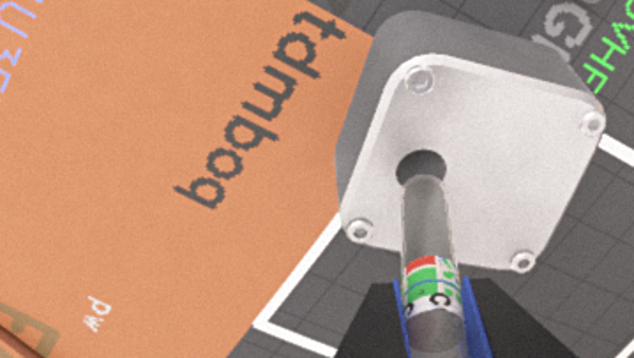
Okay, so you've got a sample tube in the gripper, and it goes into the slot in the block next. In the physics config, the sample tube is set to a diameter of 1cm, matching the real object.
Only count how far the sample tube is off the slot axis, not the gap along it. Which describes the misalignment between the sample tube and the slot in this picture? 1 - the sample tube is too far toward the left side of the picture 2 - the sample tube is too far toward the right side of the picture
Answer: 1
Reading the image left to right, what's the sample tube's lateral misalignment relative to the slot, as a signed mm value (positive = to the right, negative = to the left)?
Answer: -0.8 mm
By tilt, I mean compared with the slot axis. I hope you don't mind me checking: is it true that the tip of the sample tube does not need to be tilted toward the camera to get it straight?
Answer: No
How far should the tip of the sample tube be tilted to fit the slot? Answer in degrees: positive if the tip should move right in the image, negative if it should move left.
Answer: -5°
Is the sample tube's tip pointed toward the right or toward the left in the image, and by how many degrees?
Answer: Toward the right, 5°
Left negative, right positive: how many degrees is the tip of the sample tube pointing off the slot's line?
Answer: 5°
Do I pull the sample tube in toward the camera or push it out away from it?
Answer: Pull it in toward the camera, 2.7 mm.
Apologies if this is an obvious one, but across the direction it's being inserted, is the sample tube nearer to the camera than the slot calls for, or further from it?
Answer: further
